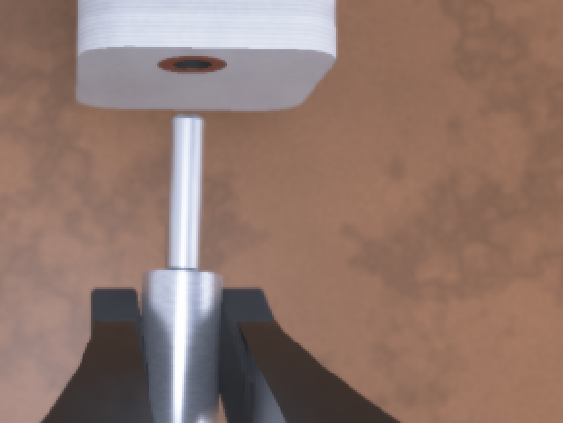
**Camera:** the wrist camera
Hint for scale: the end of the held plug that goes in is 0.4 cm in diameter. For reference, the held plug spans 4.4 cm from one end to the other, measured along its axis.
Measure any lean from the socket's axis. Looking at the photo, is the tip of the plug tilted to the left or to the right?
To the right.

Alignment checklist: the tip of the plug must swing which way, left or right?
left

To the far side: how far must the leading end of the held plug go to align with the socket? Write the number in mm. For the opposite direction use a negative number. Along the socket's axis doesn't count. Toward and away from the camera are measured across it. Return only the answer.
-4

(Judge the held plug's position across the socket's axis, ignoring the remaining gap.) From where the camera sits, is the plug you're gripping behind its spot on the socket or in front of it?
Behind
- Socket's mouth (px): [192, 64]
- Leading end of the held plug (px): [188, 116]
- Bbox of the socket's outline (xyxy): [172, 59, 211, 69]
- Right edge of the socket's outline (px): [211, 64]
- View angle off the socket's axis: 76°
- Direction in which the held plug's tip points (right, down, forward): [0.05, -0.99, 0.14]
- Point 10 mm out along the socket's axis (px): [191, 153]

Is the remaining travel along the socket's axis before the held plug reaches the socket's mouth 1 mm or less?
No
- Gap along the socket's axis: 5 mm
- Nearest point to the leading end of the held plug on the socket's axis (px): [192, 108]
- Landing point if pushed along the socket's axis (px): [188, 74]
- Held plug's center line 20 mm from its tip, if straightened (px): [187, 292]
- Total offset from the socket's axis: 5 mm
